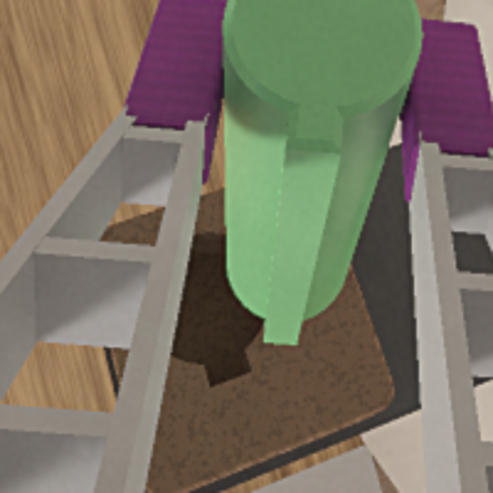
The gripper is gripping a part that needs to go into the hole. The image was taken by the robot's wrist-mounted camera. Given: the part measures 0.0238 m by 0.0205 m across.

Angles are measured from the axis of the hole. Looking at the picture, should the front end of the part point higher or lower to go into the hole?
higher
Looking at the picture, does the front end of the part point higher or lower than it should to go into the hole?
lower
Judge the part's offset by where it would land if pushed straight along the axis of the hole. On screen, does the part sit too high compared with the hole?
Yes
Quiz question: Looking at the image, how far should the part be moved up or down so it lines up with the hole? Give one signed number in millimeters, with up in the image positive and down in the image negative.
-3.6 mm
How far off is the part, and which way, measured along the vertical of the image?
3.6 mm toward the top
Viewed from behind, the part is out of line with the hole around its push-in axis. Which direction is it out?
Clockwise
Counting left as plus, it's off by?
-13.4 mm
